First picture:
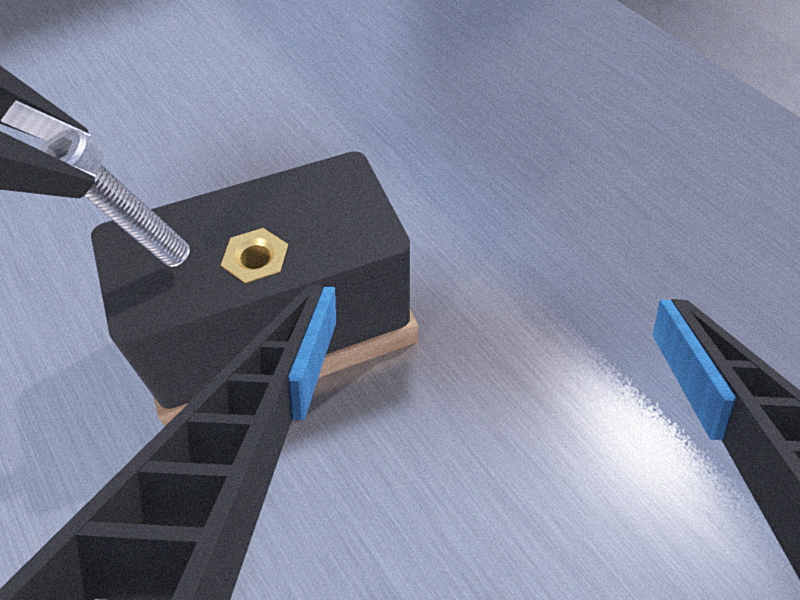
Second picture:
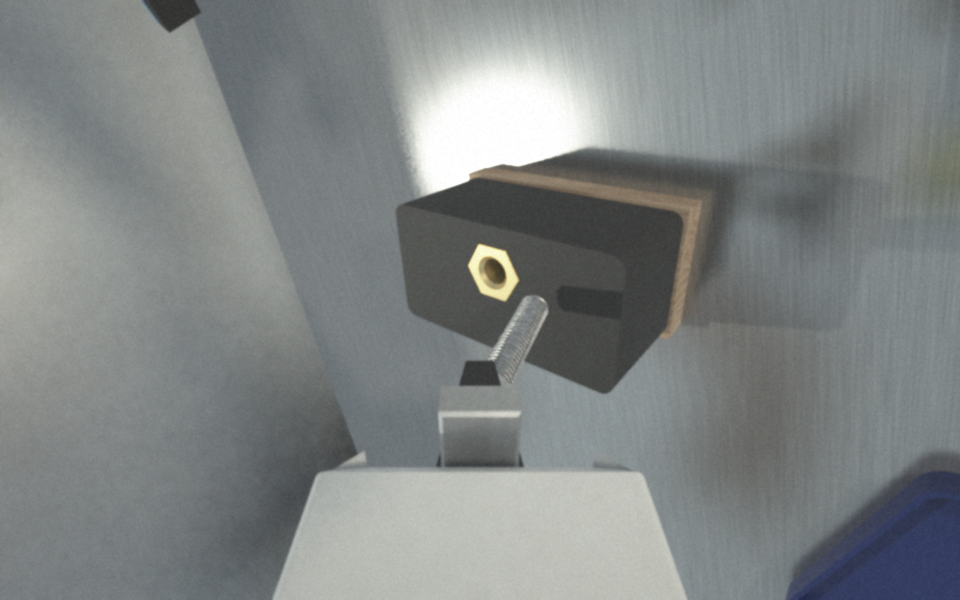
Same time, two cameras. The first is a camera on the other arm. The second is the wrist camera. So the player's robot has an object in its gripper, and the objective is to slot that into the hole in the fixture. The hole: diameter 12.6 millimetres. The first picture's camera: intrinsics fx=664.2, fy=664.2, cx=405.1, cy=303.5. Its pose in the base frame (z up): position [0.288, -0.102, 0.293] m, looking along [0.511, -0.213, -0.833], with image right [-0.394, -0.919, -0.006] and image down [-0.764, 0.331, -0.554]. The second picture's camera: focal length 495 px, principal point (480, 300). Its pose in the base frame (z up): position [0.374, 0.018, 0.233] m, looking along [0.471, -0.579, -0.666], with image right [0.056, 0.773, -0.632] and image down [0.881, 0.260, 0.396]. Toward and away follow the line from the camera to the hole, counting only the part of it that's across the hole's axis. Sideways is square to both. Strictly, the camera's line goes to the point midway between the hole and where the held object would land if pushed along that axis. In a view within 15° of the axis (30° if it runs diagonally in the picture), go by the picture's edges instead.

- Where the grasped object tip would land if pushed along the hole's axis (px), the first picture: (183, 267)
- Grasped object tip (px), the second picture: (534, 307)
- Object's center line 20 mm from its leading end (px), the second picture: (520, 333)
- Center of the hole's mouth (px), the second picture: (492, 273)
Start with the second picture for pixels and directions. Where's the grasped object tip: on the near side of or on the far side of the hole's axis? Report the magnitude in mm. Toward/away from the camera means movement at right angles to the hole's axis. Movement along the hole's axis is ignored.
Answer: 18.5 mm to the near side
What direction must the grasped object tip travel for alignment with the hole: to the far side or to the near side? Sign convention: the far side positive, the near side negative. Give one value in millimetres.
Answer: 18.5
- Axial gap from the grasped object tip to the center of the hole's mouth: 8.4 mm
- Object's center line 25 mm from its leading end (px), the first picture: (137, 219)
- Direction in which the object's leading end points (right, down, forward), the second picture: [0.36, -0.49, 0.79]
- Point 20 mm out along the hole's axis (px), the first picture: (244, 222)
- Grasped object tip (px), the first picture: (177, 254)
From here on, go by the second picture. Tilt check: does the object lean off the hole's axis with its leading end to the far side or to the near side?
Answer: Far side
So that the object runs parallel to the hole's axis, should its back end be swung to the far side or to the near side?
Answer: Far side
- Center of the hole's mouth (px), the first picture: (254, 253)
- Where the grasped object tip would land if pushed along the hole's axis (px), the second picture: (545, 299)
